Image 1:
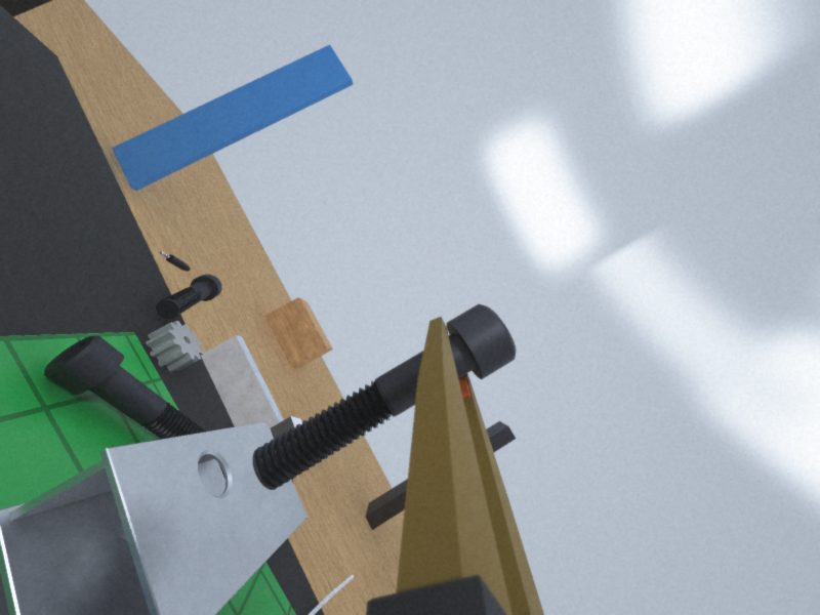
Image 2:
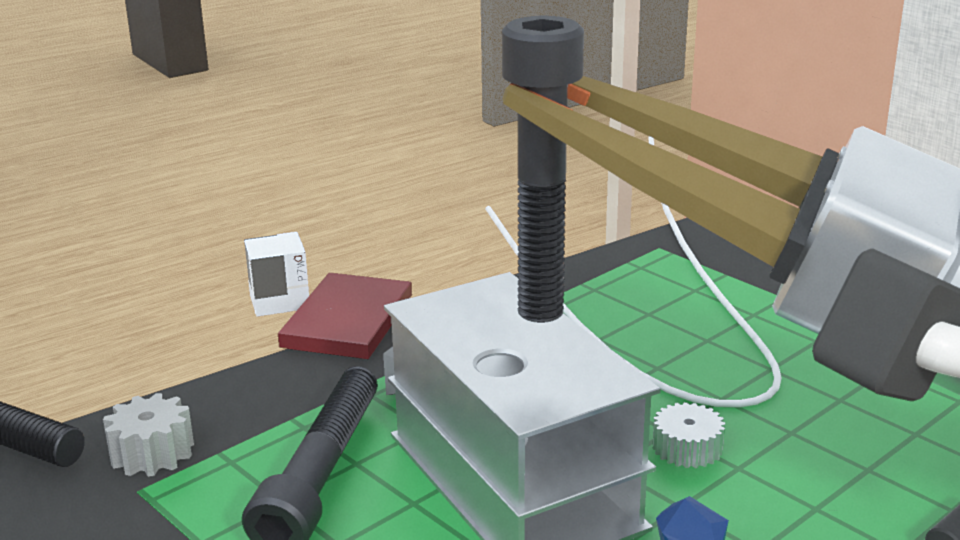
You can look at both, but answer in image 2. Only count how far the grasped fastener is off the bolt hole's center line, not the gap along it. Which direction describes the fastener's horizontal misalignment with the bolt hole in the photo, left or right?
Right
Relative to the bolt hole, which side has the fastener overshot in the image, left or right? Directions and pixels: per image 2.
Right
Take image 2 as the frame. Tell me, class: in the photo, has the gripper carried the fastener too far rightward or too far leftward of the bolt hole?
It has carried it too far rightward.
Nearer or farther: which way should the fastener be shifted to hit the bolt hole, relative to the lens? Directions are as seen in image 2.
Farther
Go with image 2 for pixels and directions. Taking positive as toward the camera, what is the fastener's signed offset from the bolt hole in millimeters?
+7.2 mm
